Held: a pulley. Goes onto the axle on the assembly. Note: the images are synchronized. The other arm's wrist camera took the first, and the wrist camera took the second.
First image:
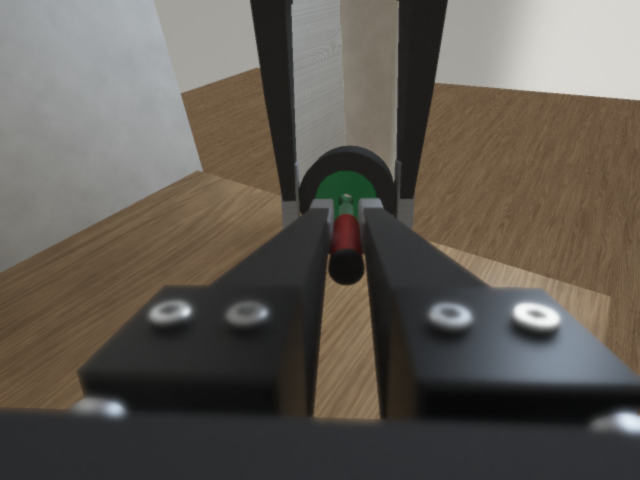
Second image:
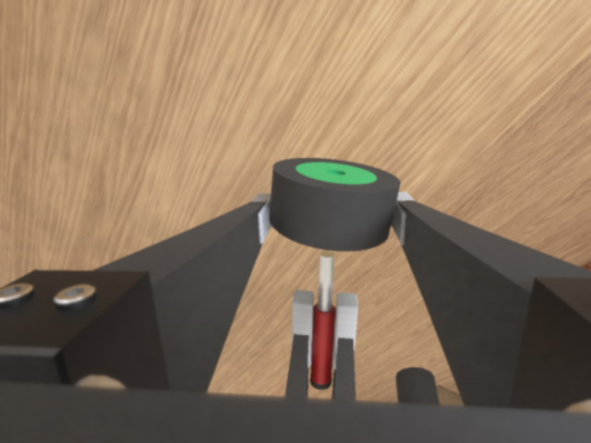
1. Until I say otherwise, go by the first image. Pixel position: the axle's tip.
[346, 209]
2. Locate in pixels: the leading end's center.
[345, 201]
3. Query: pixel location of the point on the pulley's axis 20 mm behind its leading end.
[349, 191]
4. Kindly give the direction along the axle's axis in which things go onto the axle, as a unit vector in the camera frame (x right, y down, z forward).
[-0.07, 0.33, -0.94]
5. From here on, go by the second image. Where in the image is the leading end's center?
[328, 224]
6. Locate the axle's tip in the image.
[327, 254]
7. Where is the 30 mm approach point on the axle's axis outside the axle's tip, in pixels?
[330, 184]
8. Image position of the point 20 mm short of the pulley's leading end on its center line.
[335, 177]
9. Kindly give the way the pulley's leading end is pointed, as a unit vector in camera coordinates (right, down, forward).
[-0.10, 0.92, 0.38]
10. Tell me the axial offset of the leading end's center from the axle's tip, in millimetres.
13.4 mm
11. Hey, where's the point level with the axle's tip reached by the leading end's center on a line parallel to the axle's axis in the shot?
[326, 254]
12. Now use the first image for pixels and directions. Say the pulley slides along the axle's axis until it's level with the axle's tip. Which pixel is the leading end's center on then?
[345, 208]
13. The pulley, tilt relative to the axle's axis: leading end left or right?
Left
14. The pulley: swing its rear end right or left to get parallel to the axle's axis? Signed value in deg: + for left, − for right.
5
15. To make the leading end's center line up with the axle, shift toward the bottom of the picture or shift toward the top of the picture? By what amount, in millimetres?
Down, 0.3 mm
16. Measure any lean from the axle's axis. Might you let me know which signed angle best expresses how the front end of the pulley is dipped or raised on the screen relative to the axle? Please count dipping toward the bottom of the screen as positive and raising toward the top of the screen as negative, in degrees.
+3°
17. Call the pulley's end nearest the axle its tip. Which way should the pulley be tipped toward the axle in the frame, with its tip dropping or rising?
rising
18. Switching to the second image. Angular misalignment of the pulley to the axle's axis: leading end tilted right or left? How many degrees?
Left, 5 deg
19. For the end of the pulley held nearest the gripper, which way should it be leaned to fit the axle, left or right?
left
